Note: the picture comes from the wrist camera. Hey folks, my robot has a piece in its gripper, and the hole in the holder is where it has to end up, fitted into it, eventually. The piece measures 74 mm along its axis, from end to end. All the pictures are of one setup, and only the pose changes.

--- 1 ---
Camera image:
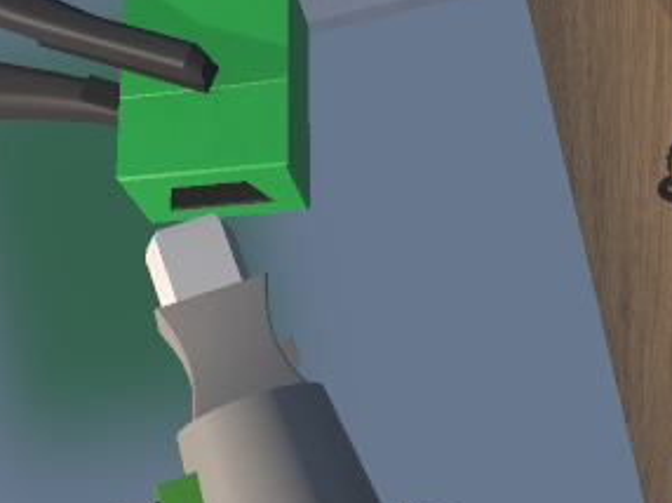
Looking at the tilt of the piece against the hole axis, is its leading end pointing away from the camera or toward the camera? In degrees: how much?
0 degrees

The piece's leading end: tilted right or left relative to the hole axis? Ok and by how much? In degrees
Left, 19 degrees

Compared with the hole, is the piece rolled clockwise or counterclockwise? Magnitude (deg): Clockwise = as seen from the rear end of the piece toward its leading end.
Clockwise, 13 degrees

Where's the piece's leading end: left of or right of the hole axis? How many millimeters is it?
Left, 4 mm

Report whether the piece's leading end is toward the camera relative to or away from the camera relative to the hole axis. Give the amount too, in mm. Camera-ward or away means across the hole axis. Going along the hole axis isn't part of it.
Toward, 2 mm

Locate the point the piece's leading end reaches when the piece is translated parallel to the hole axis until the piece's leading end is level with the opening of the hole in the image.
(186, 188)

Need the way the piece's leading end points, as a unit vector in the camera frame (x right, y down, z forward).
[-0.32, -0.90, 0.29]

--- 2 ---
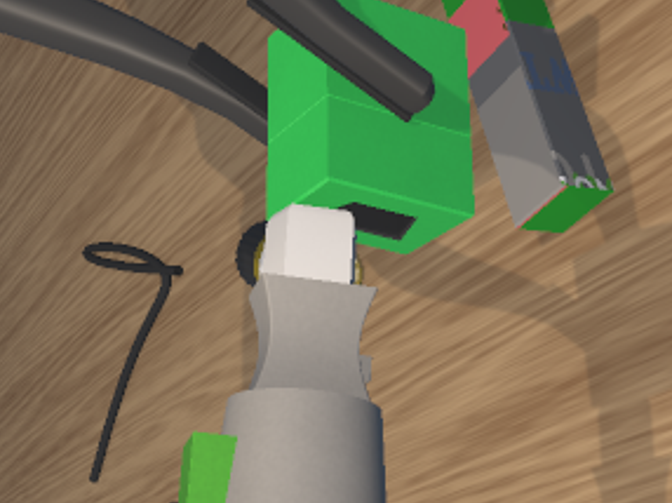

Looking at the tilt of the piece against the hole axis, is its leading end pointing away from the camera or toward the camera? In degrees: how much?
Toward, 2 degrees

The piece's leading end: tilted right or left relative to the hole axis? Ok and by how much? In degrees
Right, 4 degrees

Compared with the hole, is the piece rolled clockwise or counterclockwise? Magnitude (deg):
Counterclockwise, 19 degrees

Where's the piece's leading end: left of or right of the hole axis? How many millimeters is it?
Left, 8 mm

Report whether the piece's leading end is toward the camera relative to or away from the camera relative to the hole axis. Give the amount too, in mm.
Toward, 4 mm

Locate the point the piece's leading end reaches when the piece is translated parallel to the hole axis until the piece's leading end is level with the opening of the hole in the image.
(316, 210)

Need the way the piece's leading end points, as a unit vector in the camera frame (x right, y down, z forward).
[0.08, -0.95, 0.30]

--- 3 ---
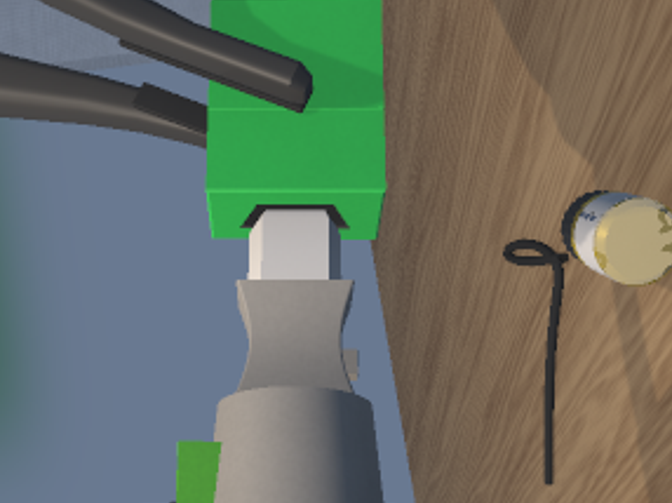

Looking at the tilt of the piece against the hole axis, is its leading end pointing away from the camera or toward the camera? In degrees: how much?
0 degrees

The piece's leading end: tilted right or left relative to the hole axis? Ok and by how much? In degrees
0 degrees

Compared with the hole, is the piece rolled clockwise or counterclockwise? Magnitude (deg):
0 degrees

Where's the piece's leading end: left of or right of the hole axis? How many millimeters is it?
0 mm

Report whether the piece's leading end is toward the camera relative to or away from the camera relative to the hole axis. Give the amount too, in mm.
0 mm

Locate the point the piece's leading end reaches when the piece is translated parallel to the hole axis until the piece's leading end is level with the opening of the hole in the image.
(295, 217)

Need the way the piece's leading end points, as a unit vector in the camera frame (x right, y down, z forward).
[0.02, -0.94, 0.34]

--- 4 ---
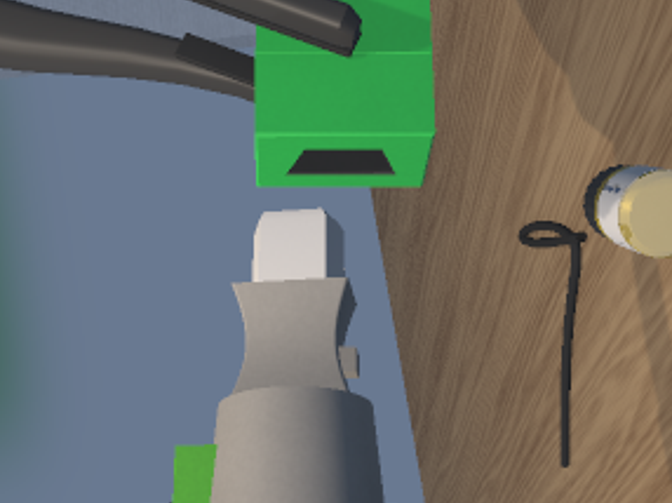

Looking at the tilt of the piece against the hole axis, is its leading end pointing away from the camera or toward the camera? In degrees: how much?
0 degrees

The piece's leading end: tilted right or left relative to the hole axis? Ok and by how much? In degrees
0 degrees

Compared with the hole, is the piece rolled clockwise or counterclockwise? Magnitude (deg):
Counterclockwise, 9 degrees

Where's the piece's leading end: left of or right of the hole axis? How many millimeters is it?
Left, 7 mm

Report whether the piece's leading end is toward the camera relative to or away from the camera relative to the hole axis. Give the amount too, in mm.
Away, 3 mm

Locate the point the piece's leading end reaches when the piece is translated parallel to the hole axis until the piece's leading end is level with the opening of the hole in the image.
(295, 171)

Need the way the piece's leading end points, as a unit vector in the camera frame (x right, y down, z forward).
[0.02, -0.94, 0.34]

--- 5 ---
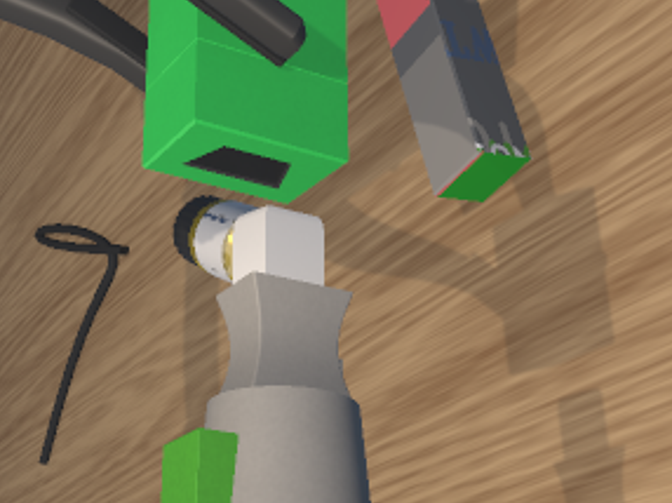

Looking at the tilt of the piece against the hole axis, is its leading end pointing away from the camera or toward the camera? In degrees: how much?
0 degrees

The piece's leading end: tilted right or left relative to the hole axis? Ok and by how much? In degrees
0 degrees

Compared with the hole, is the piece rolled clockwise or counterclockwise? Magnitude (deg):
Counterclockwise, 1 degree

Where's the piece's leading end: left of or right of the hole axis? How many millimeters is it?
Right, 6 mm

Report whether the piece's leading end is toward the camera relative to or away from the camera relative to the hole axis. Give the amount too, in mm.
Away, 2 mm

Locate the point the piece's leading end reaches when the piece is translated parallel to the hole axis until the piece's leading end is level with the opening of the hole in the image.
(284, 172)

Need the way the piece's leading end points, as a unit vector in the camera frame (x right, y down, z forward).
[0.02, -0.94, 0.34]

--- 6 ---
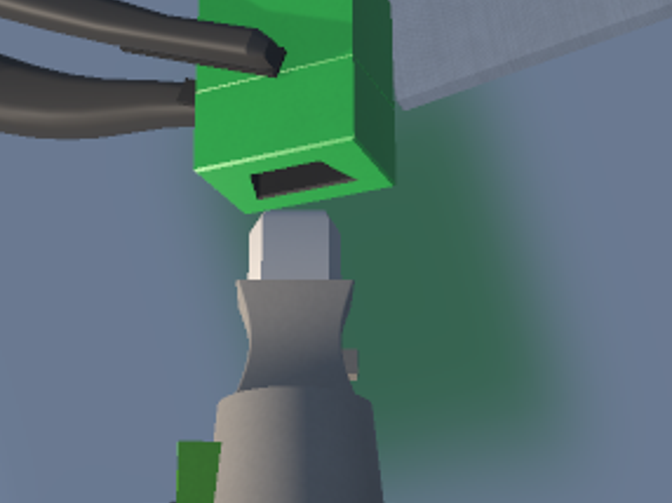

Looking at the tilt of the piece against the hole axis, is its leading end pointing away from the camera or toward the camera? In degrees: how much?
0 degrees

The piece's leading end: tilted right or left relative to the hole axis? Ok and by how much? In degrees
0 degrees

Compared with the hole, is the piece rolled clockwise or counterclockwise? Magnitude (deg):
Clockwise, 25 degrees

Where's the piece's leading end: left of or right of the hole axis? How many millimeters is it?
0 mm

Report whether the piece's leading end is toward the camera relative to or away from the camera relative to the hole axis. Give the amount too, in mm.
0 mm

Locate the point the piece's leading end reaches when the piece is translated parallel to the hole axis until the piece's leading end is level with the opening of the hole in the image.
(295, 180)

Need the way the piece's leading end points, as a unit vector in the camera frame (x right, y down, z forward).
[0.02, -0.94, 0.34]

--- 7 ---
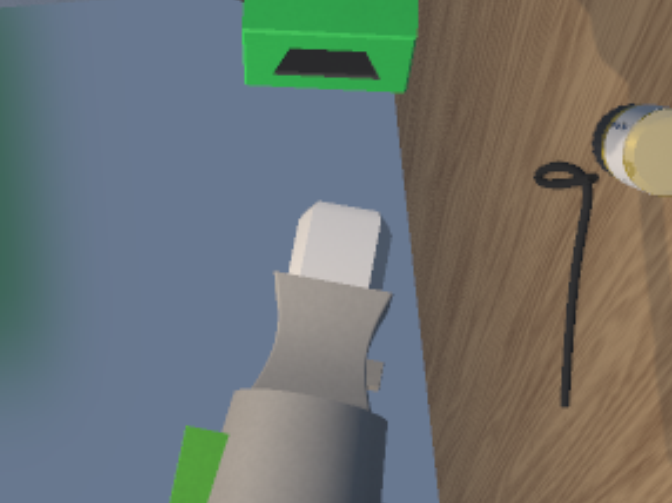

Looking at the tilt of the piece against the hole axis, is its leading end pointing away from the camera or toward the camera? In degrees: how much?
Toward, 4 degrees

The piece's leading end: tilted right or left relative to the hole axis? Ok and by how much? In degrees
Right, 7 degrees

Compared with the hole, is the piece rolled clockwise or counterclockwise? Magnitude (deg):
0 degrees

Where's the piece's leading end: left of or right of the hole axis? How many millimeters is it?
Right, 4 mm

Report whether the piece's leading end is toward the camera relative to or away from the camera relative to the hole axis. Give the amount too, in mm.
Toward, 2 mm

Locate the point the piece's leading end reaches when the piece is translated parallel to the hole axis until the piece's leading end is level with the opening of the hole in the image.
(356, 56)

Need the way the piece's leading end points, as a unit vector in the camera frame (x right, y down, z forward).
[0.20, -0.95, 0.22]

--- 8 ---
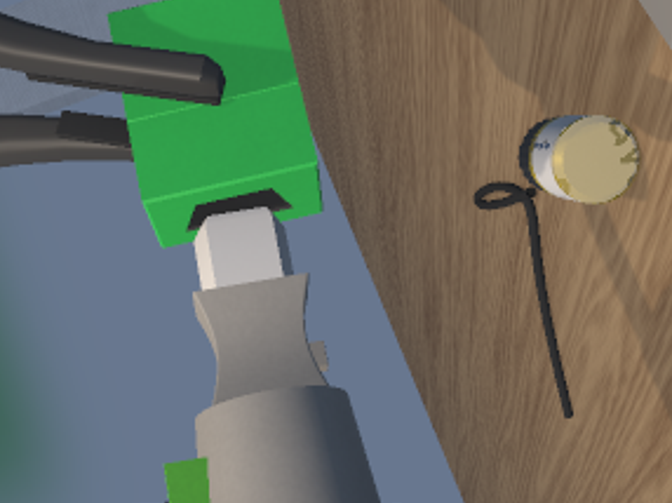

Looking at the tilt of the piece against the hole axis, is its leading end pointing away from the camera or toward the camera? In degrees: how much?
Toward, 2 degrees

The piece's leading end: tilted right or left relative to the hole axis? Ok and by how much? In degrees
Right, 2 degrees

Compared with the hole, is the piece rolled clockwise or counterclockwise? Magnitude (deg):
Clockwise, 4 degrees

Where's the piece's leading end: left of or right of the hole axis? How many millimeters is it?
0 mm

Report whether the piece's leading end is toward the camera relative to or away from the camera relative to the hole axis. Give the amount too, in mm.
0 mm

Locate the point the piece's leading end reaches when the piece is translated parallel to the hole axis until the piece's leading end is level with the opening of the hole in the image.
(235, 208)

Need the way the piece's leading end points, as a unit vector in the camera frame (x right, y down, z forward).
[-0.16, -0.94, 0.31]
